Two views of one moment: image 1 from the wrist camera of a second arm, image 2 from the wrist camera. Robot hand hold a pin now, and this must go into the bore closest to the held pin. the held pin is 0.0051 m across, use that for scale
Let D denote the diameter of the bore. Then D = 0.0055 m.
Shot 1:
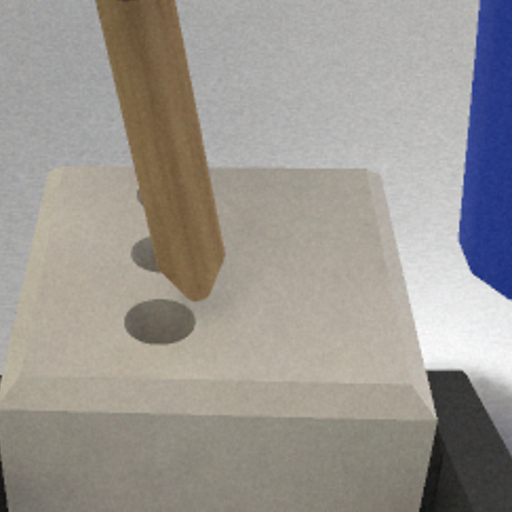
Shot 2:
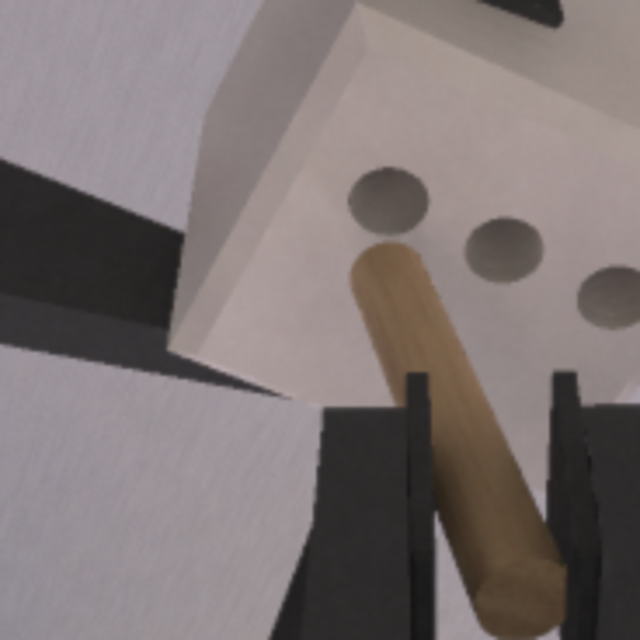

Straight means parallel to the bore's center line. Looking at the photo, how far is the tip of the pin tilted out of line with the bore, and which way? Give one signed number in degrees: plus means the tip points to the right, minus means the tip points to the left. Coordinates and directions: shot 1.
11.1°
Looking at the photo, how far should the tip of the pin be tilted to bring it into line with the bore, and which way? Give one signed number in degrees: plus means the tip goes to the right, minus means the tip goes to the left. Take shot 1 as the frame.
-11.1°
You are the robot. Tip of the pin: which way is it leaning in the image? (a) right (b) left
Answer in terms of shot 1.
a
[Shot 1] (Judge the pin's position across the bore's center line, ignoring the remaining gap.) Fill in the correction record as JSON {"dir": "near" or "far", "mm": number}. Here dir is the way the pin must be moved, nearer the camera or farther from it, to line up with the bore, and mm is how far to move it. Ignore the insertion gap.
{"dir": "near", "mm": 1}
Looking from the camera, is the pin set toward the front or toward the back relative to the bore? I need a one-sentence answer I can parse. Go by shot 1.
It is set toward the back.
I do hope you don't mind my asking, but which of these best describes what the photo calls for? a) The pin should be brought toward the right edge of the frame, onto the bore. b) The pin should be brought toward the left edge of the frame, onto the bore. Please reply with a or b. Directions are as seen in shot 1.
b
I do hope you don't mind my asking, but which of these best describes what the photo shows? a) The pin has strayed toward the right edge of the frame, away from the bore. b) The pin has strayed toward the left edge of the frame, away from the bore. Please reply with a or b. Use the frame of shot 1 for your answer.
a
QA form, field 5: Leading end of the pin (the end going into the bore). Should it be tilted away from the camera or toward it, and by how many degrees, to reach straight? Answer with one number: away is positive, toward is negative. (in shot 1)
6.9°
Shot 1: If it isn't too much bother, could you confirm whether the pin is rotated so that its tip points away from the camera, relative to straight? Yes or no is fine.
No
